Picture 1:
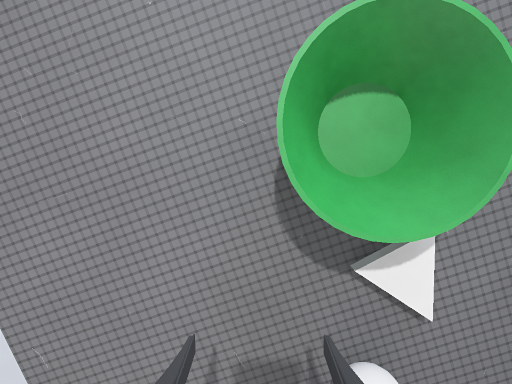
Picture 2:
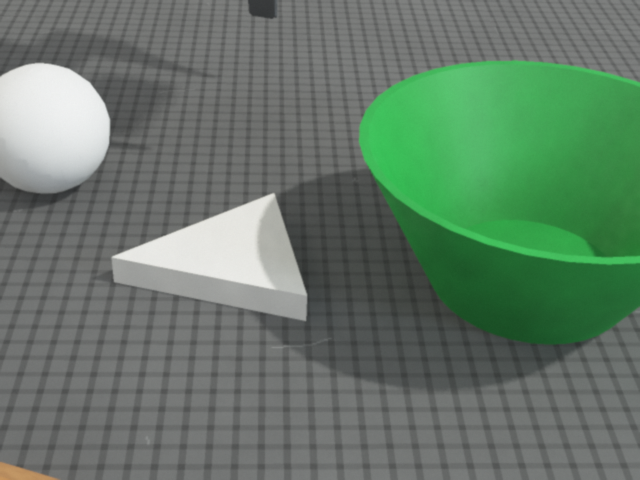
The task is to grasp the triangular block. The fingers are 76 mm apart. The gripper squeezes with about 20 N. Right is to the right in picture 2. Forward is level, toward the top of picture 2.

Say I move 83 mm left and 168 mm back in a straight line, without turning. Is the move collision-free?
Yes
